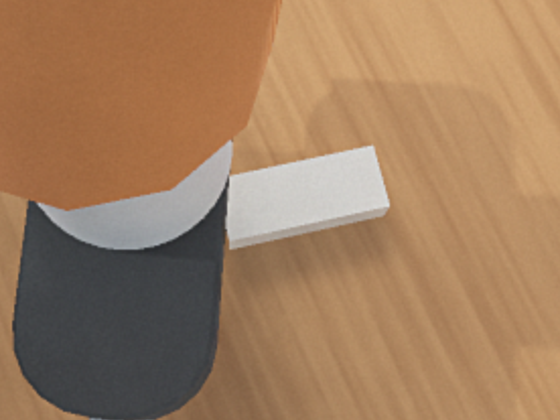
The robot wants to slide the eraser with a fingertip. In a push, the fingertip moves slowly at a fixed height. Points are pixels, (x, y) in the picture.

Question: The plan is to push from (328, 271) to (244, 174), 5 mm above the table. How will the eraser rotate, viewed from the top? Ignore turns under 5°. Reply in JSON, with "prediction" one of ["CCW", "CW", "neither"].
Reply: {"prediction": "CW"}
